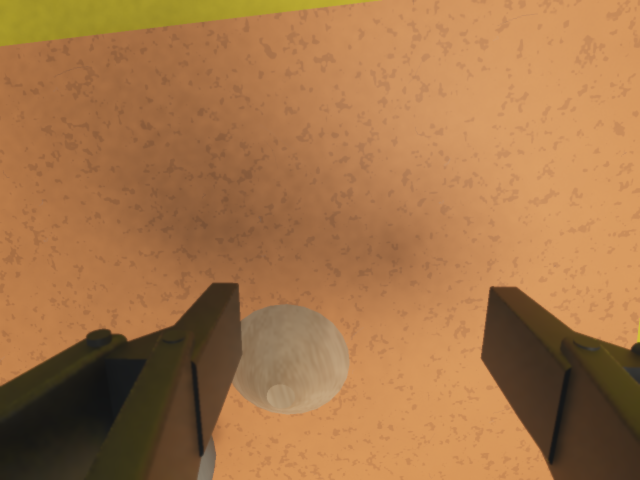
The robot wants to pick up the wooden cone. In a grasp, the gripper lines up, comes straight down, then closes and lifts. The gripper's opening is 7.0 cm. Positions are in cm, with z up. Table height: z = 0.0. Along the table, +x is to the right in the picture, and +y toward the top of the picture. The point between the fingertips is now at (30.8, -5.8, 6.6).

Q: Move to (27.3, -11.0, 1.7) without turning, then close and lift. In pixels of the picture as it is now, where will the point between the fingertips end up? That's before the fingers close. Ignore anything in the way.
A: (268, 378)

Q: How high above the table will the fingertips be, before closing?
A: 1.7 cm

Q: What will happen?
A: It slips out of the fingers as they lift.
